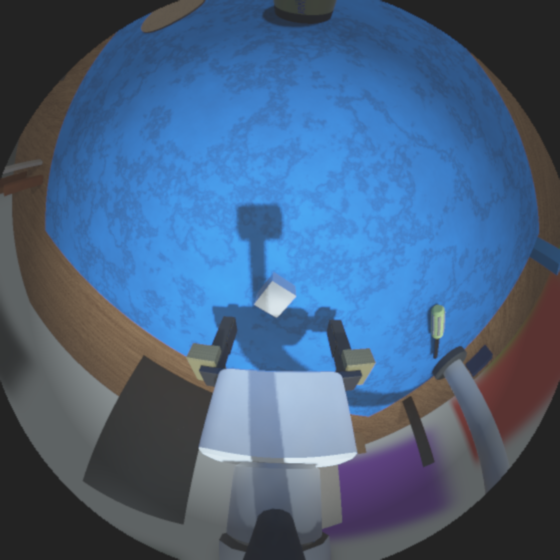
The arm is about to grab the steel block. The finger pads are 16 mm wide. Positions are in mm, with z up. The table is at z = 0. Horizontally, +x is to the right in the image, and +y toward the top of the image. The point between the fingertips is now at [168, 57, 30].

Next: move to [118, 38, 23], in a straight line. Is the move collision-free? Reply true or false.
true
